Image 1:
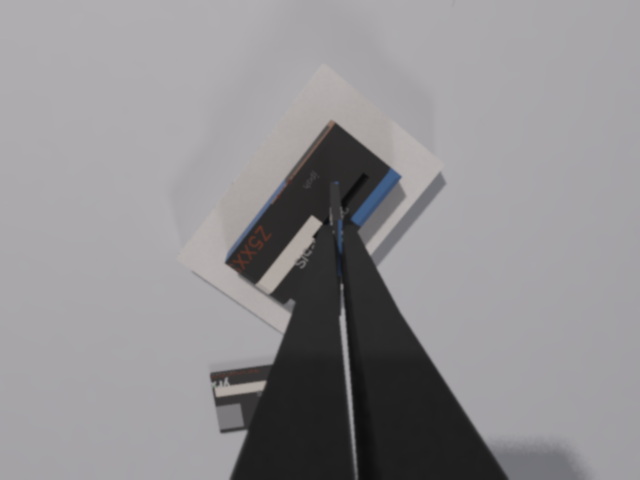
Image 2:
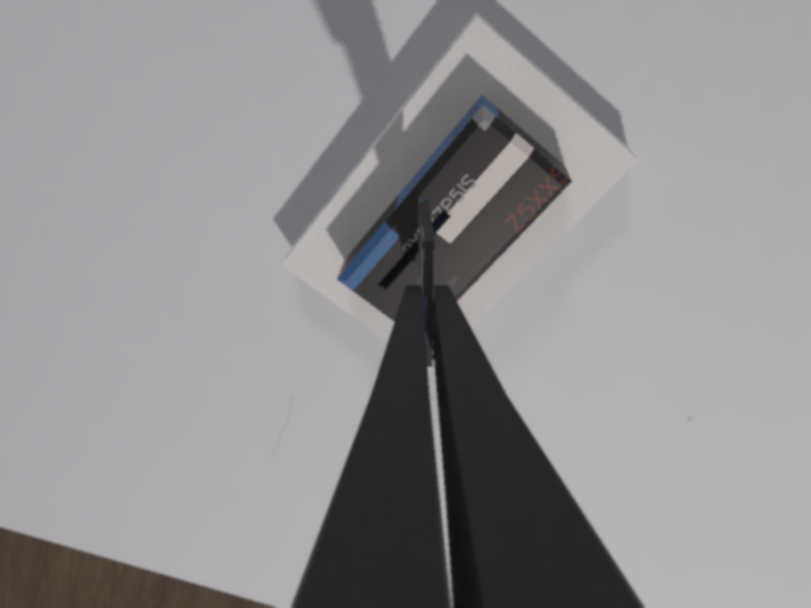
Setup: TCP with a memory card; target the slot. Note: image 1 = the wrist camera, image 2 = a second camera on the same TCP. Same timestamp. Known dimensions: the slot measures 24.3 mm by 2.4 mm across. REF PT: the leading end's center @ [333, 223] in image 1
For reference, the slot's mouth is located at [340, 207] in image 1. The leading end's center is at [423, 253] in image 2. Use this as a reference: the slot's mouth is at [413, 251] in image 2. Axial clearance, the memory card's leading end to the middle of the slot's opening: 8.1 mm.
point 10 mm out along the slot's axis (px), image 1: [344, 214]
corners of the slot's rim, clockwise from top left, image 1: [363, 172], [369, 177], [317, 241], [311, 237]
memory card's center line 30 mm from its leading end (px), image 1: [337, 265]
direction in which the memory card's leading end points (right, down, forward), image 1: [0.00, -0.35, 0.94]
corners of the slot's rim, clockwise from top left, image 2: [443, 209], [451, 216], [385, 290], [377, 284]
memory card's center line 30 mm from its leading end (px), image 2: [427, 302]
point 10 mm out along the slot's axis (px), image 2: [410, 268]
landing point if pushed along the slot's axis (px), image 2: [425, 240]
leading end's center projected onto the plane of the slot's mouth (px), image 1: [331, 217]

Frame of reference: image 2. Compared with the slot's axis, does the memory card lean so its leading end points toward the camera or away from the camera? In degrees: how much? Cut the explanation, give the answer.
away, 7 deg

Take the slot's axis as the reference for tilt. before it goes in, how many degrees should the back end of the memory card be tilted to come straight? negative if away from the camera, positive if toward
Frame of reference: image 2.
-7°

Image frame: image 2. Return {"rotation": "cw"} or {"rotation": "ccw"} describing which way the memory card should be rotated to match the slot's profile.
{"rotation": "cw"}

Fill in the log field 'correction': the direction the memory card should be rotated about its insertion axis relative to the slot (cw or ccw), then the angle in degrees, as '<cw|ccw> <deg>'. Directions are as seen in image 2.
cw 39

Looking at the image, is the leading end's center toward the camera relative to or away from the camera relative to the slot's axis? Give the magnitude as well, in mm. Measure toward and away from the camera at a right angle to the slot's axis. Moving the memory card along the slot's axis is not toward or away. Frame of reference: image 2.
toward, 3.2 mm

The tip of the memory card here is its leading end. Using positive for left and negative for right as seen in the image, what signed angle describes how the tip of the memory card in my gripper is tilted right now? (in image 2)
4°

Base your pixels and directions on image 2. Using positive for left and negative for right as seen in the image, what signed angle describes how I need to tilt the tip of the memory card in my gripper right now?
-4°
